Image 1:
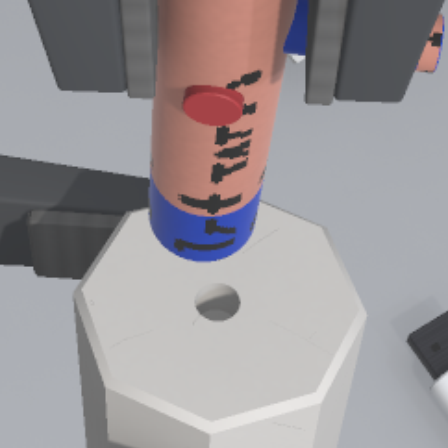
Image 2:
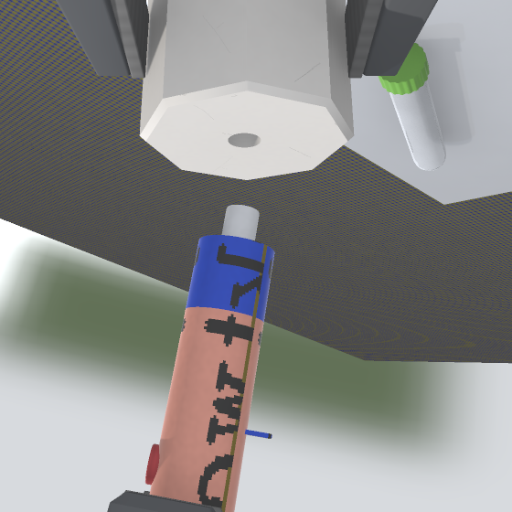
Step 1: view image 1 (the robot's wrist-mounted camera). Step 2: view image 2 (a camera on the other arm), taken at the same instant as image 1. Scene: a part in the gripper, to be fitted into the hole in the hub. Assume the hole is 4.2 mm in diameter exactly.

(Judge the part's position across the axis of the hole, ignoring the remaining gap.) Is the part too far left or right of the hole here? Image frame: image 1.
left

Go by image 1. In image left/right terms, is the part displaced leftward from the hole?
Yes

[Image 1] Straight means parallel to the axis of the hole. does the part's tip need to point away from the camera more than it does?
no

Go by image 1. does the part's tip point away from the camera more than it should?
yes

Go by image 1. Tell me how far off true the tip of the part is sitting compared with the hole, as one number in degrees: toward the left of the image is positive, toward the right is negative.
1.8°

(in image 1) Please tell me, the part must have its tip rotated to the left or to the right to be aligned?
To the right.

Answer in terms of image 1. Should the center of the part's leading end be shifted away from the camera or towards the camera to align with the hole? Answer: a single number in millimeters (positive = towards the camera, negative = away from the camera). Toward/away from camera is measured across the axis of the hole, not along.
0

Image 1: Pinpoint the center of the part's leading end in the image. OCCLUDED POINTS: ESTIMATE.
[199, 237]

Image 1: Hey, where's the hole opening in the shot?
[217, 302]

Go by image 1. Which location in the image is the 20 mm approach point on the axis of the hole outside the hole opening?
[226, 163]

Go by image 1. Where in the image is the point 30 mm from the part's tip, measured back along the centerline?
[222, 35]

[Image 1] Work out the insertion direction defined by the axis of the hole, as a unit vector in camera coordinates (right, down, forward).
[-0.04, 0.52, 0.85]

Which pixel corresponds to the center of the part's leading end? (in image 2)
[243, 210]

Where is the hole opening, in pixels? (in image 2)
[244, 140]

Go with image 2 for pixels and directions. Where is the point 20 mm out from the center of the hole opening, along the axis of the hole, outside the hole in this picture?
[244, 298]

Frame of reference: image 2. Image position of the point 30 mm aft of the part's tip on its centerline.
[195, 483]

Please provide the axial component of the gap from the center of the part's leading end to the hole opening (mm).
10 mm

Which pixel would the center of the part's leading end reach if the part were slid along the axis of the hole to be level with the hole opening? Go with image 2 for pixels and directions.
[243, 133]

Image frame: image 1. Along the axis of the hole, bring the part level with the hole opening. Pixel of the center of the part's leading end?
[196, 301]
